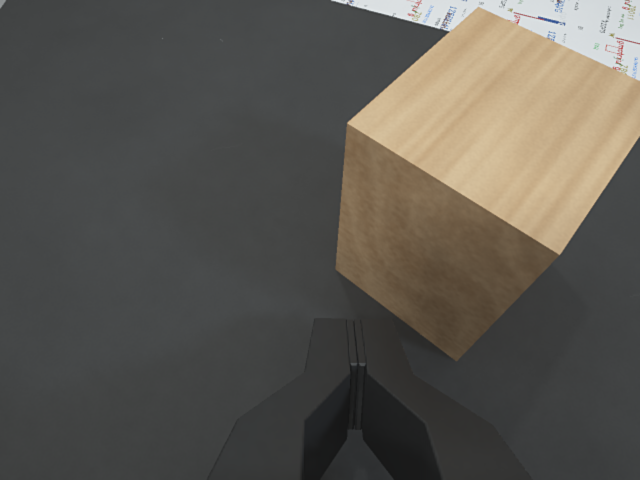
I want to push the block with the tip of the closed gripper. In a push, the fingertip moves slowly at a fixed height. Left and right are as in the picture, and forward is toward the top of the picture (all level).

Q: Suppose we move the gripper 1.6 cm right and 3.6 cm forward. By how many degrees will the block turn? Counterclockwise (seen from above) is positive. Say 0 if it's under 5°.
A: -14
